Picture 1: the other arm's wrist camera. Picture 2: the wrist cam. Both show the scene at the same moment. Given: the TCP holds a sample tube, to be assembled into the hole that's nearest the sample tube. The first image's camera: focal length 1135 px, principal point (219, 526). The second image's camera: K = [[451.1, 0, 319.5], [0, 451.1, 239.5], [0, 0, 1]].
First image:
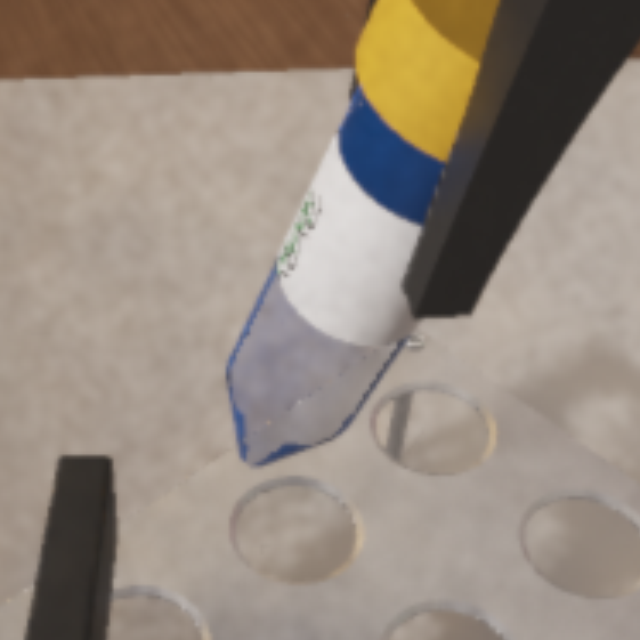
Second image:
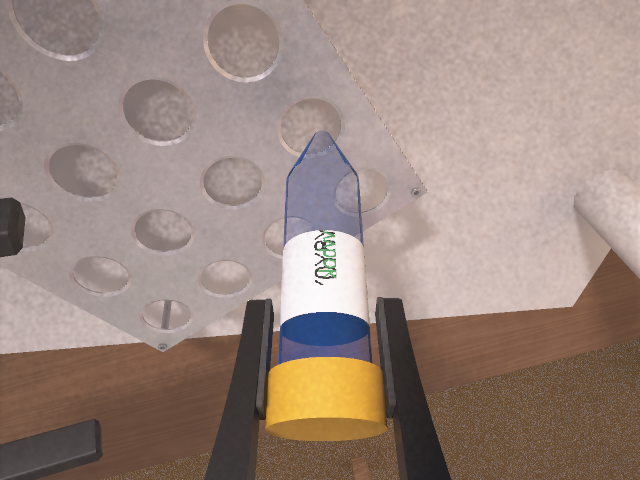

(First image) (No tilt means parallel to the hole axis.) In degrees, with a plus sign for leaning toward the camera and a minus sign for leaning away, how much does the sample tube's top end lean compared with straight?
+5°
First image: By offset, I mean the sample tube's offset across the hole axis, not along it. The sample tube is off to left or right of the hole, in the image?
Left
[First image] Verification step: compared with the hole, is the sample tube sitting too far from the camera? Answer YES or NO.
NO
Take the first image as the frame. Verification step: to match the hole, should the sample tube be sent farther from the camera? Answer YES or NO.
YES
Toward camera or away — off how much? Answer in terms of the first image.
2.0 mm toward the camera.
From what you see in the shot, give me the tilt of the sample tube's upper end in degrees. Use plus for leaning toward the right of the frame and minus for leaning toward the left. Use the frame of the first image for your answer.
17°
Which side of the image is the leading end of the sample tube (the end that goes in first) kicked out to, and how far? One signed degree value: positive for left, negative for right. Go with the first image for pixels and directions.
17°
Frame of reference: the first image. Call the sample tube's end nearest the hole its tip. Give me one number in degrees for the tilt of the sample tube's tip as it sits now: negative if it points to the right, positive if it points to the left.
+17°
